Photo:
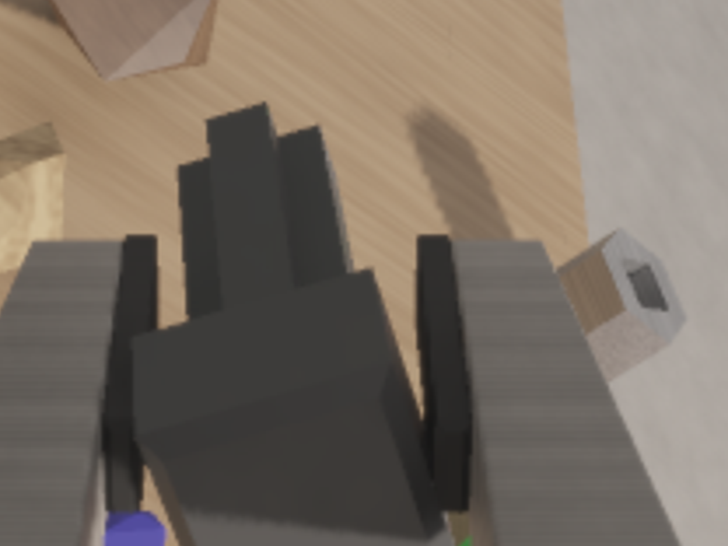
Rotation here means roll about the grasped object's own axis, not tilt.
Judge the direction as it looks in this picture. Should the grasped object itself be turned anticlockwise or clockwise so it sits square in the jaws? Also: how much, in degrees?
clockwise, 16 deg
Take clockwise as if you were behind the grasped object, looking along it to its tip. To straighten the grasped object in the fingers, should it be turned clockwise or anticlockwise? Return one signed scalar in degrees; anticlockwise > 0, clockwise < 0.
-16
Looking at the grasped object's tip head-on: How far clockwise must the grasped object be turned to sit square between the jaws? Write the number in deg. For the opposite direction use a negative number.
-16
